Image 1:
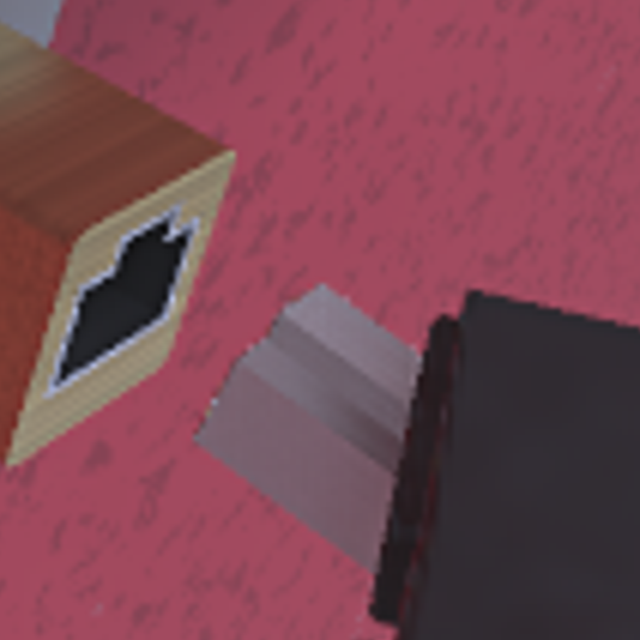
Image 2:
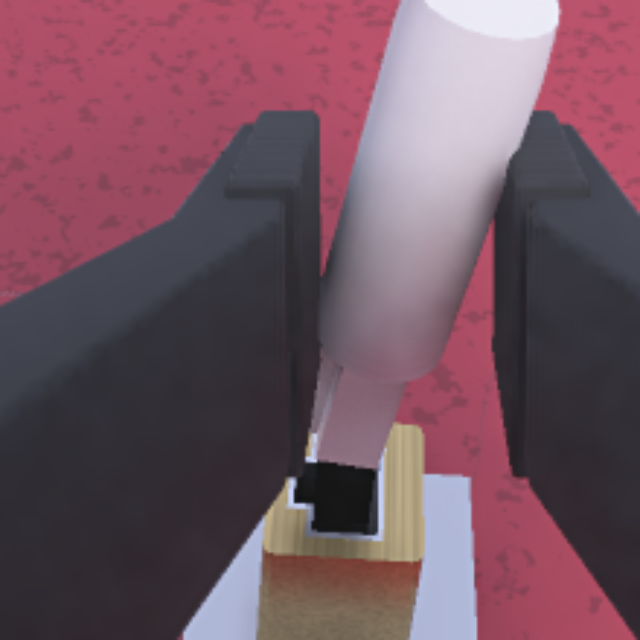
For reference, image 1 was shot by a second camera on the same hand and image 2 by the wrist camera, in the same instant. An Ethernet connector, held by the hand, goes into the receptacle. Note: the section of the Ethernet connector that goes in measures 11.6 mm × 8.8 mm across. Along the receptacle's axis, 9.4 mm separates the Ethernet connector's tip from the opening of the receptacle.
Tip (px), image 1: [262, 362]
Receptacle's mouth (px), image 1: [124, 304]
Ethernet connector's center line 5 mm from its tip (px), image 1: [326, 409]
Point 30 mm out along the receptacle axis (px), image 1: [539, 540]
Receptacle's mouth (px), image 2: [346, 485]
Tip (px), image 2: [347, 421]
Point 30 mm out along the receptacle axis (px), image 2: [369, 288]
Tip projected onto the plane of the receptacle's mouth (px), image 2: [341, 477]
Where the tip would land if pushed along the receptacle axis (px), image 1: [136, 290]
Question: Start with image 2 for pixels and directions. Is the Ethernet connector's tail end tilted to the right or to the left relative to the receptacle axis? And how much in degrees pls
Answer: 8 deg right
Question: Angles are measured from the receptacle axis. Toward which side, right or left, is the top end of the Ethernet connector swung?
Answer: right
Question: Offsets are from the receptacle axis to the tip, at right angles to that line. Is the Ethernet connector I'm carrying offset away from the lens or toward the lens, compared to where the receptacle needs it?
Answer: It's offset away from the lens.
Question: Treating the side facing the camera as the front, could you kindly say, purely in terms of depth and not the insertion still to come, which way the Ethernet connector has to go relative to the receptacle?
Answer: Toward the front
